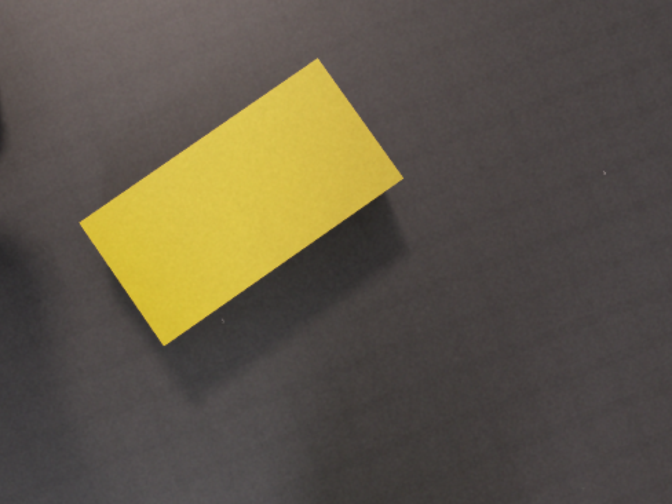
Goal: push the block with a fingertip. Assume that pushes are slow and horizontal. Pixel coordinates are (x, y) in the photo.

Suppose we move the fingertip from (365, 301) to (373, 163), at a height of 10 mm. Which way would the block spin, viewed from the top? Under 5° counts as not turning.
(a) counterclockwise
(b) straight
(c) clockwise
a
